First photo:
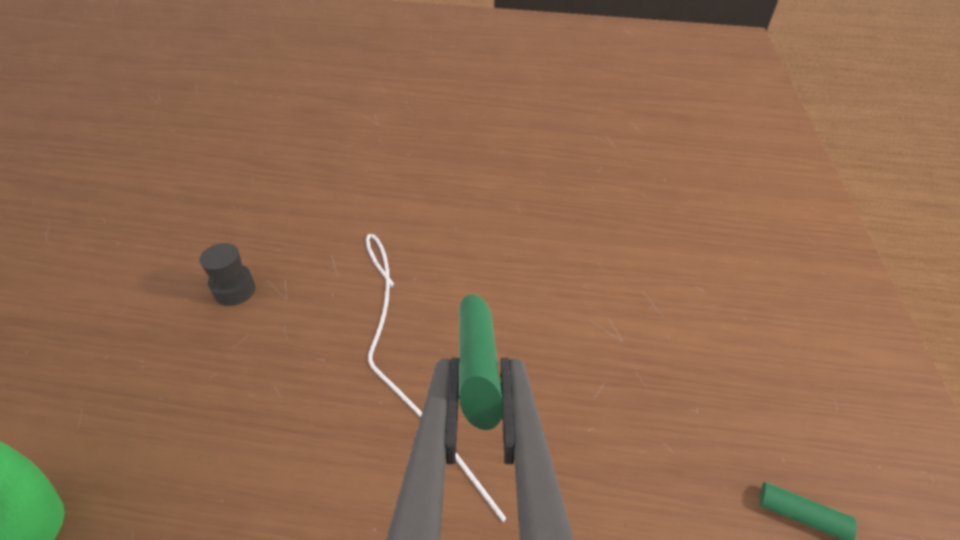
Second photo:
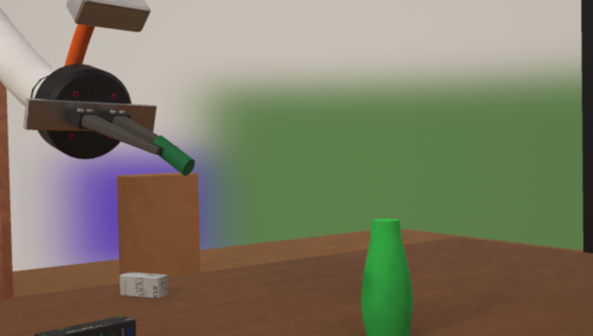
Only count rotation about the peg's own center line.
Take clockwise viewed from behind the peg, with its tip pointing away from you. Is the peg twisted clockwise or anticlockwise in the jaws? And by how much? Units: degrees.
anticlockwise, 15°
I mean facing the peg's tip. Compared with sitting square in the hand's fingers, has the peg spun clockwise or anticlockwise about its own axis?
clockwise
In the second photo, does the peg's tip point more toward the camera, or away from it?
toward
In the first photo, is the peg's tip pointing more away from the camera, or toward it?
away
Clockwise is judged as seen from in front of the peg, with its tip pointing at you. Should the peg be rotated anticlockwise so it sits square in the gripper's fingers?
yes
